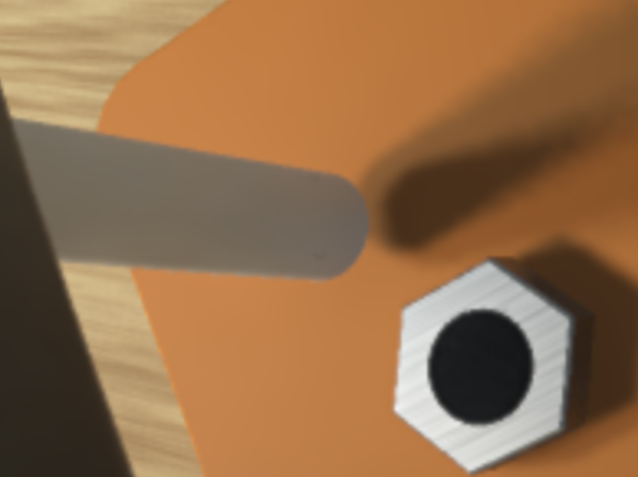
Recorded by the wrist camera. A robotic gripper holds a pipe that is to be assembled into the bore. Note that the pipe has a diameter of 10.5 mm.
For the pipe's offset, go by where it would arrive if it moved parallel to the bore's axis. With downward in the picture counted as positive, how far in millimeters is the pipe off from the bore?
-14 mm
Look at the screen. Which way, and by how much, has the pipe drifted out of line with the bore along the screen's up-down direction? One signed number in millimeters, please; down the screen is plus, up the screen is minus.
-14 mm
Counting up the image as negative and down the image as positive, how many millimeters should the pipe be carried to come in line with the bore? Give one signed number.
+14 mm
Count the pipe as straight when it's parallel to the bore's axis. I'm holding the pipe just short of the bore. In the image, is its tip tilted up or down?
Down
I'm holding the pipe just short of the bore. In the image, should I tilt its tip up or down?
Up
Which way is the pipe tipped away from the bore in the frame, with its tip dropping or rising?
dropping
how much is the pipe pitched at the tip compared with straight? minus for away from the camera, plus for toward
+3°
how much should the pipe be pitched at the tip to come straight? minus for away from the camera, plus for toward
-3°
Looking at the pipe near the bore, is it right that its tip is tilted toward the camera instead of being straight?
Yes
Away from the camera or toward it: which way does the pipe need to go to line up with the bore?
toward
